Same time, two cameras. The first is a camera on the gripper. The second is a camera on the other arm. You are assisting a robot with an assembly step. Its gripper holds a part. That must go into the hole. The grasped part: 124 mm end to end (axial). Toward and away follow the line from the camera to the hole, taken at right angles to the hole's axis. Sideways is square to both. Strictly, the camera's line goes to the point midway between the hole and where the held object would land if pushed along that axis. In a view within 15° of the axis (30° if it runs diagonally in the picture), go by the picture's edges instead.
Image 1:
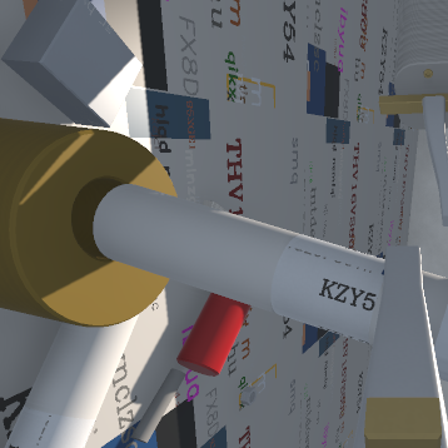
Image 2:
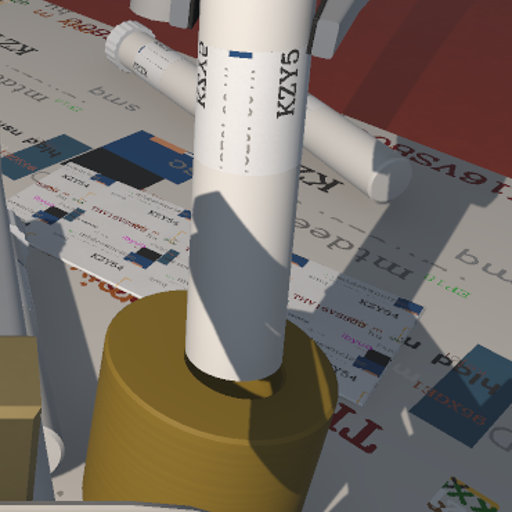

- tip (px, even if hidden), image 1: (124, 222)
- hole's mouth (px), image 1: (111, 220)
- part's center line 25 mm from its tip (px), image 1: (190, 242)
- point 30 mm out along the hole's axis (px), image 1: (188, 232)
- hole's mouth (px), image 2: (234, 363)
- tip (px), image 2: (232, 354)
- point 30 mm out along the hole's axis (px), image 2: (256, 278)
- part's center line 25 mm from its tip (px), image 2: (238, 278)
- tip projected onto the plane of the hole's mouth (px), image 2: (230, 365)
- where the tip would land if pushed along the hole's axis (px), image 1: (115, 220)
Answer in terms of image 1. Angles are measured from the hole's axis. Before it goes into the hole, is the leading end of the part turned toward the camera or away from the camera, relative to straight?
toward
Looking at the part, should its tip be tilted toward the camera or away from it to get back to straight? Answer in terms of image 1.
away
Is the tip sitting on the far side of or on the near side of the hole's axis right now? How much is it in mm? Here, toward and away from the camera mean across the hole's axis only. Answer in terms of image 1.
far side, 1.5 mm
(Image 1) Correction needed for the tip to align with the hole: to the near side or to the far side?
near side
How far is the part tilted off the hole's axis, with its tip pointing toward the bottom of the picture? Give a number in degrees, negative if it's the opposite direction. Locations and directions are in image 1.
-7
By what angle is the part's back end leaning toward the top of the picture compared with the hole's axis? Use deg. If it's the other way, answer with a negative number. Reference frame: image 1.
-7
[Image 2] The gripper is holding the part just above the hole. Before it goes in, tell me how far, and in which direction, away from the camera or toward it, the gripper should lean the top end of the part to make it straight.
2 degrees, toward the camera
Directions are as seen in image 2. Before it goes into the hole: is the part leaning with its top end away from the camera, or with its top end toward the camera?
away
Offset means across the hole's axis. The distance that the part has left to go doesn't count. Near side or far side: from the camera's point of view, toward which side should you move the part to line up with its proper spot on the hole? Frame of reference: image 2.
Far side
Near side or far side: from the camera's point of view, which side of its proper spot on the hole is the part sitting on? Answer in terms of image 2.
Near side
